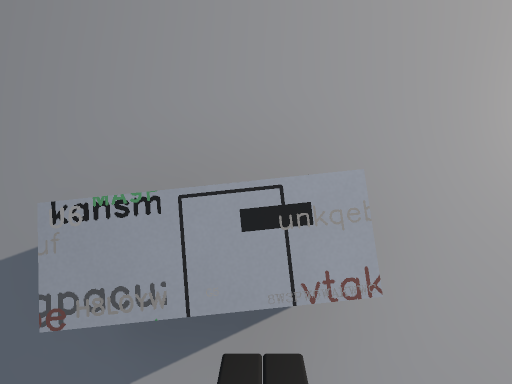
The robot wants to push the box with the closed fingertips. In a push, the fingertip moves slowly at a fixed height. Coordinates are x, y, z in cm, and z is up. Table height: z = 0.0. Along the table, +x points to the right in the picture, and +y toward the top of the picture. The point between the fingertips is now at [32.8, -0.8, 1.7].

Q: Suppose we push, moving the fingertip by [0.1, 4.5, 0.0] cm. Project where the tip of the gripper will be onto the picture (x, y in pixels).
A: [267, 199]

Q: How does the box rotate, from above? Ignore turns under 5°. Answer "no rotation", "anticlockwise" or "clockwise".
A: anticlockwise

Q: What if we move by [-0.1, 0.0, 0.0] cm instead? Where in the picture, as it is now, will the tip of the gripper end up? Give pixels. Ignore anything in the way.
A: [258, 365]

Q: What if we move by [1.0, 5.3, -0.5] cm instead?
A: [296, 174]

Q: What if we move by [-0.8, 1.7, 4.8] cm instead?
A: [211, 330]
